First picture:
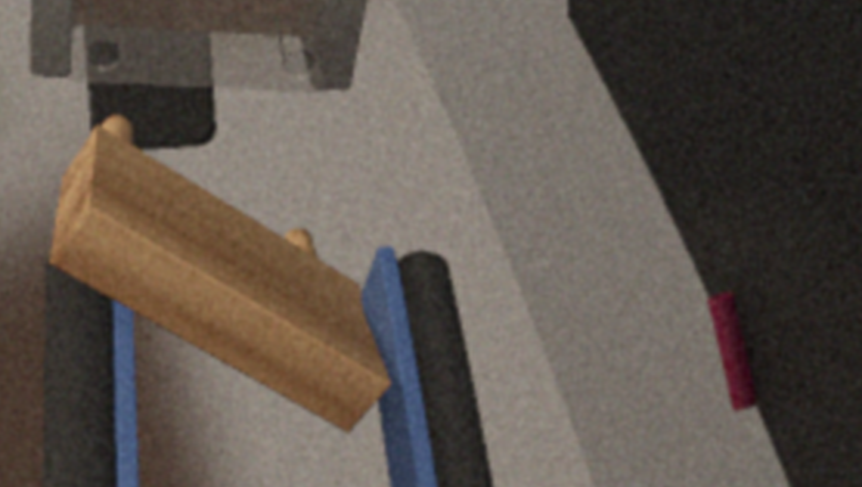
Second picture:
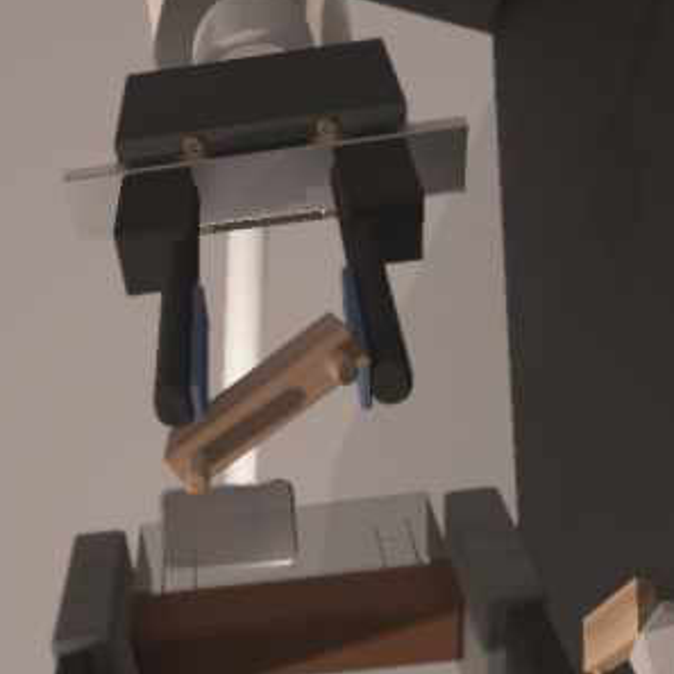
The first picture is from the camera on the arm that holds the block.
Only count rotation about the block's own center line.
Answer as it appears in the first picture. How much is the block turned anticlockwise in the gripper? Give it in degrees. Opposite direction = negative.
-30.1

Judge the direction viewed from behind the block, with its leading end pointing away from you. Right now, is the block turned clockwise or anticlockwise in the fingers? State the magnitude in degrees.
clockwise, 30.1 deg

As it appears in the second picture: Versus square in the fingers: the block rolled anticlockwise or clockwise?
anticlockwise
